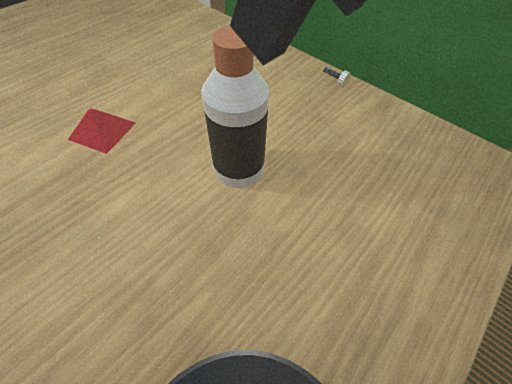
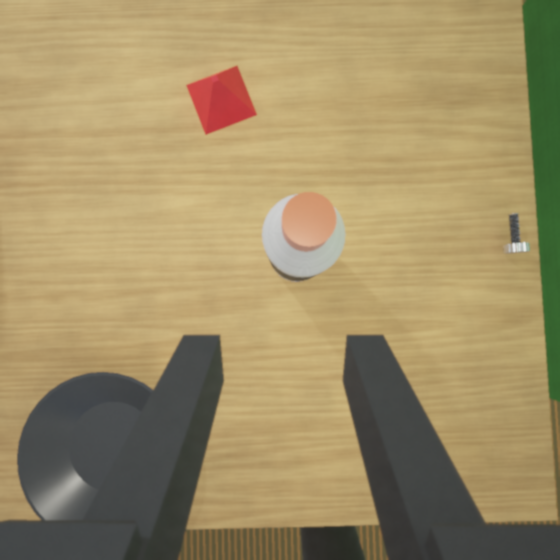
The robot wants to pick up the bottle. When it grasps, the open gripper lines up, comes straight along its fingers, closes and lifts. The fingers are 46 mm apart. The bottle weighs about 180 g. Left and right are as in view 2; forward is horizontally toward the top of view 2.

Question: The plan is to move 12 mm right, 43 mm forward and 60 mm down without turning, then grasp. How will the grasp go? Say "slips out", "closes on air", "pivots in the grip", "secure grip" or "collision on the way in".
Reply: slips out

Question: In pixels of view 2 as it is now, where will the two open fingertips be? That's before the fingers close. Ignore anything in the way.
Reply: (263, 261) and (343, 261)
